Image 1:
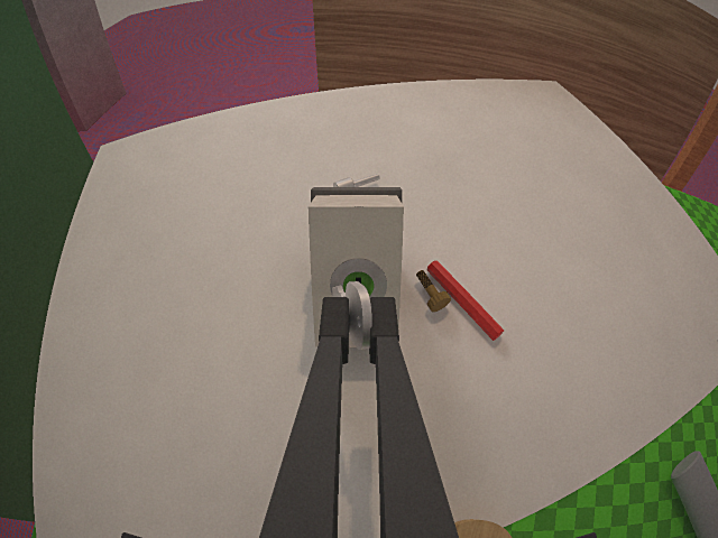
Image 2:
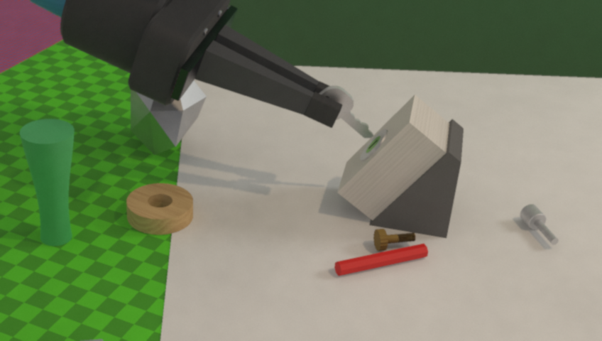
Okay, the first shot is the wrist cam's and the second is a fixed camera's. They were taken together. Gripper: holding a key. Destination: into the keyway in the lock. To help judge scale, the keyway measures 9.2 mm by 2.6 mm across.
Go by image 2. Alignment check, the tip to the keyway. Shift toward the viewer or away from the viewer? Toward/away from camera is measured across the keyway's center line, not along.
Toward

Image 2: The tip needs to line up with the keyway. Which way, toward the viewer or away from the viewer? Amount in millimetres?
10.7 mm toward

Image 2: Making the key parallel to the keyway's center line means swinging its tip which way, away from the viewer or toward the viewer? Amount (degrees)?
19 deg toward

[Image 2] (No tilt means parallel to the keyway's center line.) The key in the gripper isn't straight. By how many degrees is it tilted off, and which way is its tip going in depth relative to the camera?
19°, tip away from the camera
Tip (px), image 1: (334, 289)
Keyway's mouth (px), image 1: (358, 286)
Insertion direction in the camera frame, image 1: [0.00, -0.35, 0.94]
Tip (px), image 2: (371, 136)
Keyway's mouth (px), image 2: (373, 144)
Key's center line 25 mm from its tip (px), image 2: (348, 115)
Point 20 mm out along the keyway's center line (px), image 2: (350, 126)
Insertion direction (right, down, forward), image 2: [0.77, 0.61, 0.18]
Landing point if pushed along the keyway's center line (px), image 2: (374, 137)
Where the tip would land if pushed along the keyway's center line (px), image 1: (334, 288)

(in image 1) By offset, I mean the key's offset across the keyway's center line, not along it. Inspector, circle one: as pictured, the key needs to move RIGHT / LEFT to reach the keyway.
Right

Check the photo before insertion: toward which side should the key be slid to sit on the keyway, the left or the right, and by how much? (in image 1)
The right, 11.2 mm
